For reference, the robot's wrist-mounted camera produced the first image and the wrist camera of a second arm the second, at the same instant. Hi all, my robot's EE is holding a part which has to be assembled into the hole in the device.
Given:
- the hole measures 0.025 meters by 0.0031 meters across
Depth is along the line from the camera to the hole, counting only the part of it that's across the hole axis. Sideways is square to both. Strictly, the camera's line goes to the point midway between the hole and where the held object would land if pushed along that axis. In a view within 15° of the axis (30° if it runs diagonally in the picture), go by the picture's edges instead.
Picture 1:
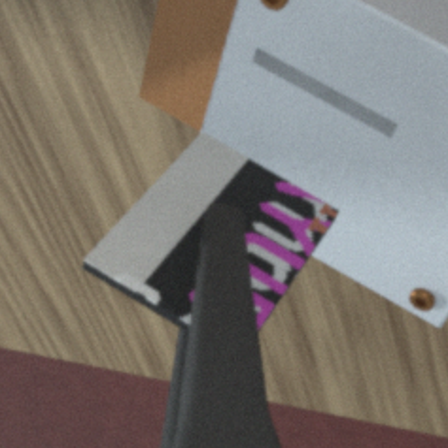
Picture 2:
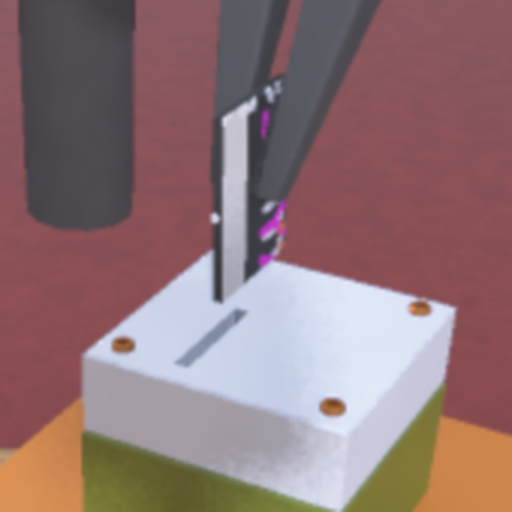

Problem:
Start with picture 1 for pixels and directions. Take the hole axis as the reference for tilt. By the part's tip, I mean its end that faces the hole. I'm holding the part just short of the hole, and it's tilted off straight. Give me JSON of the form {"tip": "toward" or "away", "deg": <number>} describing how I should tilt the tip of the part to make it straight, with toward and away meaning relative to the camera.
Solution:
{"tip": "toward", "deg": 1.9}
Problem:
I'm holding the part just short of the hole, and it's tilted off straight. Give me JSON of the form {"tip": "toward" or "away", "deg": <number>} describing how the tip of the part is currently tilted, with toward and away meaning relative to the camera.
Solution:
{"tip": "away", "deg": 1.9}
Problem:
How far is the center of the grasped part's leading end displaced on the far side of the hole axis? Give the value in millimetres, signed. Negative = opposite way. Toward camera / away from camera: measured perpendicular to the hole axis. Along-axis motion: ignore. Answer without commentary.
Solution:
6.9
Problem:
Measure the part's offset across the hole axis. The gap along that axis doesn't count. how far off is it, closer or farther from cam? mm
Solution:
farther, 6.9 mm
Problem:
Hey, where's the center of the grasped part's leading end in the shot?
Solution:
[269, 174]
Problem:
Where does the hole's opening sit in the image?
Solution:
[324, 92]
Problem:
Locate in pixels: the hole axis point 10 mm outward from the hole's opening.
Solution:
[296, 128]
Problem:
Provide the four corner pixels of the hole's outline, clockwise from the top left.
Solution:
[256, 47], [398, 124], [391, 138], [252, 61]
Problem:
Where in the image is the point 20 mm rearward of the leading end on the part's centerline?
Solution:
[205, 255]
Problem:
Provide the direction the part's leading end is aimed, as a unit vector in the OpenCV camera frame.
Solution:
[0.44, -0.60, 0.67]
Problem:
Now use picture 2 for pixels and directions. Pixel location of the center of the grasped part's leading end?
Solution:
[248, 275]
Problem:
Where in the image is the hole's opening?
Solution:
[212, 337]
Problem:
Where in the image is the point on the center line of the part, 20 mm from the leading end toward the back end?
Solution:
[251, 166]
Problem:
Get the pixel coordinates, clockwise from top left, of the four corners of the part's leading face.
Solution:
[211, 301], [273, 249], [283, 251], [222, 304]
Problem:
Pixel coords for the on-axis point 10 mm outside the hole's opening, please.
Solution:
[214, 288]
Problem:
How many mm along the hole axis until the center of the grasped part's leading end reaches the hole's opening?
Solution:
14.4 mm
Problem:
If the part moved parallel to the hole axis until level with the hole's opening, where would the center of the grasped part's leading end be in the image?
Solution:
[244, 347]
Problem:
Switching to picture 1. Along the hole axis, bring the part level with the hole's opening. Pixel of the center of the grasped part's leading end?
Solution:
[309, 122]
